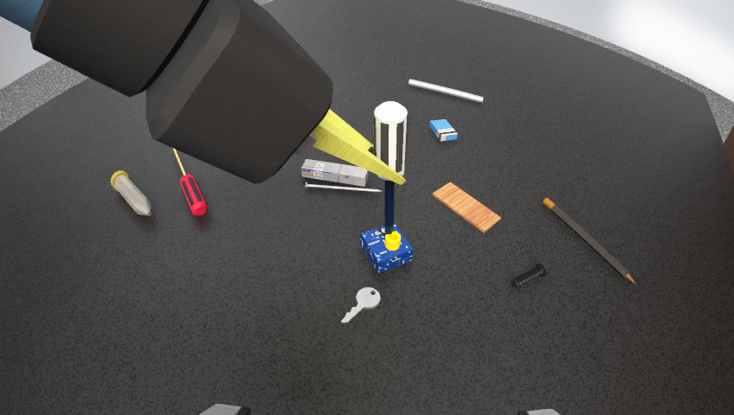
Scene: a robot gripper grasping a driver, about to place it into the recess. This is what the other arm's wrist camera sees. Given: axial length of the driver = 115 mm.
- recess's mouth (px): [393, 237]
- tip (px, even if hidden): [389, 231]
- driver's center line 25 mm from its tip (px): [389, 210]
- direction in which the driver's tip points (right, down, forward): [0.01, 0.67, 0.74]
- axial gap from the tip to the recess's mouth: 2.6 mm
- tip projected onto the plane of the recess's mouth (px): [388, 233]

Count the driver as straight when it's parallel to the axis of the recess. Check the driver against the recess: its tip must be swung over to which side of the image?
Left

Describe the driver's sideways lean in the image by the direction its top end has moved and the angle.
Left, 2.7°

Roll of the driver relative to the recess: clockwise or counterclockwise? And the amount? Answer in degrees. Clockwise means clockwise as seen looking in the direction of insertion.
Hard to tell from this view: somewhere between 19.0° clockwise and 17.0° counterclockwise. I'd look again from closer, or from another side.

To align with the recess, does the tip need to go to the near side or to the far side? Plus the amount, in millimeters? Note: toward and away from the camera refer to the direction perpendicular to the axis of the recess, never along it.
2.9 mm to the near side

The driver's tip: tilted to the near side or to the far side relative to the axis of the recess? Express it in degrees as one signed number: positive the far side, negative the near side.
+4.5

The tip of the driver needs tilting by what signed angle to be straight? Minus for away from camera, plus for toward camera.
+4.5°
